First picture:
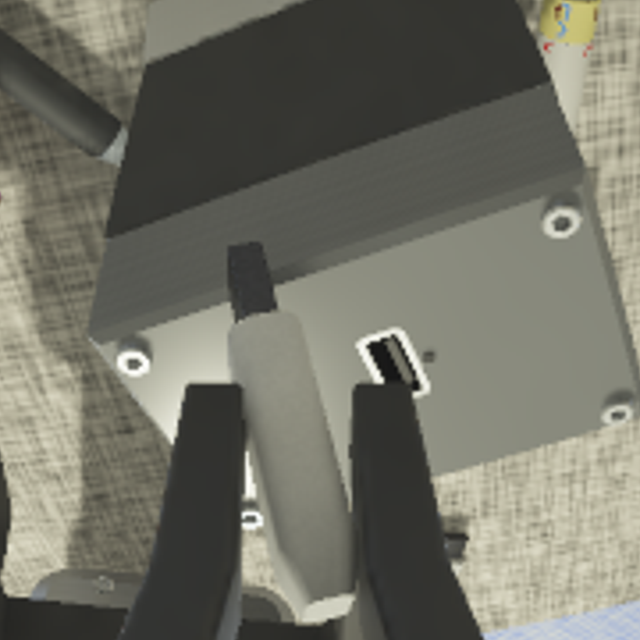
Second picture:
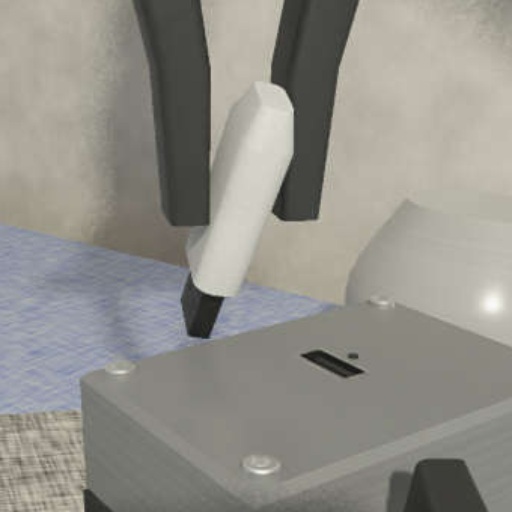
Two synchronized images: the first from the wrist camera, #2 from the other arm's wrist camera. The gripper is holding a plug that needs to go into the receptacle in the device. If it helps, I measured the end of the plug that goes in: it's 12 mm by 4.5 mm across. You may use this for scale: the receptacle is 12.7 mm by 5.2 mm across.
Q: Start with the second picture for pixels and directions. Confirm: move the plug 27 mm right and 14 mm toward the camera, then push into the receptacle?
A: No. Tilt the plug's back end 17.1° left and 14.5° away from the camera, pivoting on its tip. Roll it 23.6° counterclockwise, as seen from its back end. Then make that move, and push it straight in.
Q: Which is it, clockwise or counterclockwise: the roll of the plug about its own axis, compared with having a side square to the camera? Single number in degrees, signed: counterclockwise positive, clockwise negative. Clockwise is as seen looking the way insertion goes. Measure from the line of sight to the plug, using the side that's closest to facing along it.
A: 19.6
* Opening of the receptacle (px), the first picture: (394, 366)
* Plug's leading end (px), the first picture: (244, 267)
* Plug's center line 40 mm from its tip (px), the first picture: (312, 549)
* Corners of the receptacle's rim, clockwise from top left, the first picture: (363, 343), (397, 333), (424, 389), (392, 398)
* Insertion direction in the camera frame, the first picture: [0.00, -0.67, 0.75]
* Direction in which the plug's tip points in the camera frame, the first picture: [-0.22, -0.85, 0.49]
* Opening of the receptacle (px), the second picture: (331, 363)
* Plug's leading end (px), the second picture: (194, 319)
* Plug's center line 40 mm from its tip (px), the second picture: (258, 137)
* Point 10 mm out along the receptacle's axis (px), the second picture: (335, 312)
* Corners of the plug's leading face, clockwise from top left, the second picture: (179, 299), (200, 302), (209, 340), (187, 337)
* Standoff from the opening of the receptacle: 2 mm
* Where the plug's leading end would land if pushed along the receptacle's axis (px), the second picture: (194, 330)
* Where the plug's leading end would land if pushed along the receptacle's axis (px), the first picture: (244, 257)
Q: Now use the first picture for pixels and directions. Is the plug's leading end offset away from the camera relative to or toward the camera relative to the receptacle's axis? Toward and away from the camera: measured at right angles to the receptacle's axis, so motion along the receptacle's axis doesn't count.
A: Toward
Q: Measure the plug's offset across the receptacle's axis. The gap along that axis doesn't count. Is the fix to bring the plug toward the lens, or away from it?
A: Away from the lens, 22 mm.
